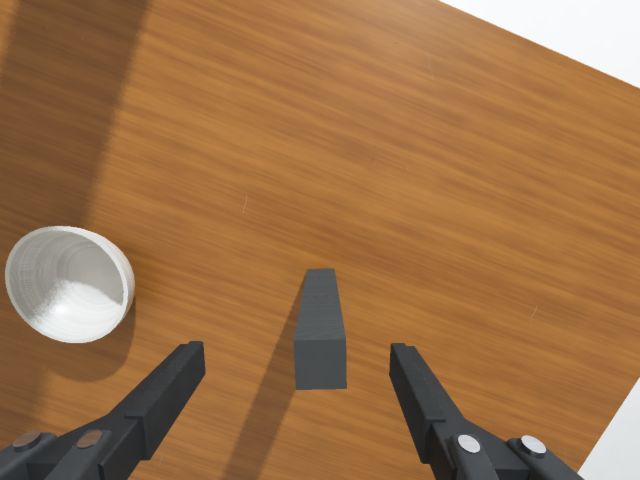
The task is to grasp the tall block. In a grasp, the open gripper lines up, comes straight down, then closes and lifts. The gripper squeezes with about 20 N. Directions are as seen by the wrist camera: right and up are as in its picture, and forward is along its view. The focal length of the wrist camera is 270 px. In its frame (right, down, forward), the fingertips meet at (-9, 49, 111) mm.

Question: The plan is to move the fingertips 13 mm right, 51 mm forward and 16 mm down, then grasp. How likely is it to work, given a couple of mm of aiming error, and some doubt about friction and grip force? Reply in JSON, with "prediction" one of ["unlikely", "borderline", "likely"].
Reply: {"prediction": "borderline"}

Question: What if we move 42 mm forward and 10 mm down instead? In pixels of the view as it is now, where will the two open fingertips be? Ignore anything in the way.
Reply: (236, 342) and (370, 343)

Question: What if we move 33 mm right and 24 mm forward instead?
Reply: (291, 337) and (443, 338)
